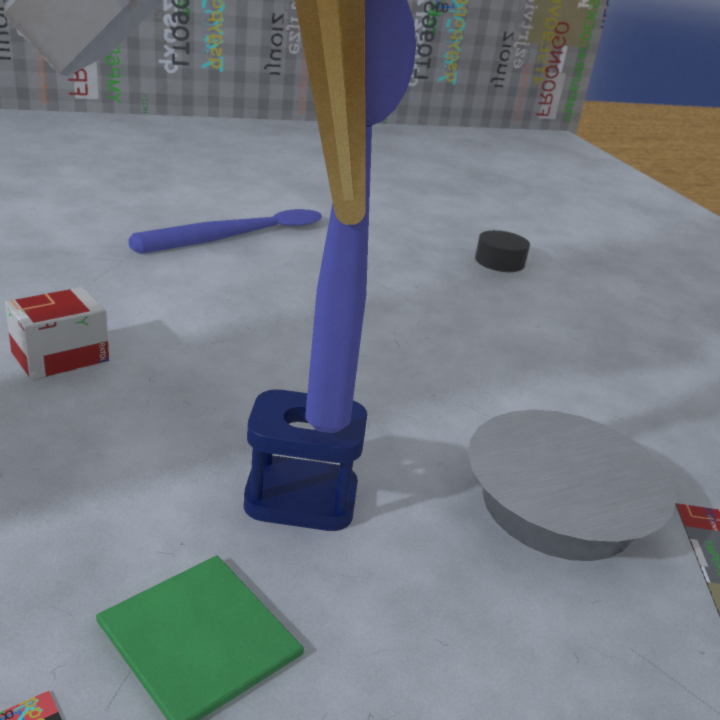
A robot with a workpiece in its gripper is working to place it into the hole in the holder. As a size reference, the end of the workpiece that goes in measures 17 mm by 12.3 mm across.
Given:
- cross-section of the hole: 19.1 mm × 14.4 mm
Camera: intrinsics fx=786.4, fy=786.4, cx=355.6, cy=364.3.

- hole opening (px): (307, 418)
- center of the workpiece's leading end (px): (327, 426)
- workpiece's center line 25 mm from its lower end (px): (333, 370)
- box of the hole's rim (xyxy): [283, 406, 331, 429]
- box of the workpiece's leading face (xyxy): [313, 420, 340, 432]
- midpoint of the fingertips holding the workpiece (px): (352, 216)
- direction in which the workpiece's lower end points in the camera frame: [-0.11, 0.85, 0.52]
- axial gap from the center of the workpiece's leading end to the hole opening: 6.3 mm
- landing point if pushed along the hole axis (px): (325, 440)
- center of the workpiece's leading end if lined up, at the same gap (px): (308, 404)
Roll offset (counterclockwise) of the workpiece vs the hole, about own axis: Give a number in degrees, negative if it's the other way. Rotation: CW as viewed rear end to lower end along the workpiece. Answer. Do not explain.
2
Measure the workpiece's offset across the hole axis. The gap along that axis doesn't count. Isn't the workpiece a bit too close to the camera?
Yes
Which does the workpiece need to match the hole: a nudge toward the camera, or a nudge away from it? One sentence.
It needs a nudge away from the camera.
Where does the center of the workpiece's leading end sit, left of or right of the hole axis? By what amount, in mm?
7.8 mm right
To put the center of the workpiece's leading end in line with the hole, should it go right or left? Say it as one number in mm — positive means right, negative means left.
-7.8
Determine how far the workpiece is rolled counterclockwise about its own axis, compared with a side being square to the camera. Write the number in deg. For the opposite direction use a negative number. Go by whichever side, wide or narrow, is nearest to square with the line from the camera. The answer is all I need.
-1
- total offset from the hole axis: 15.5 mm
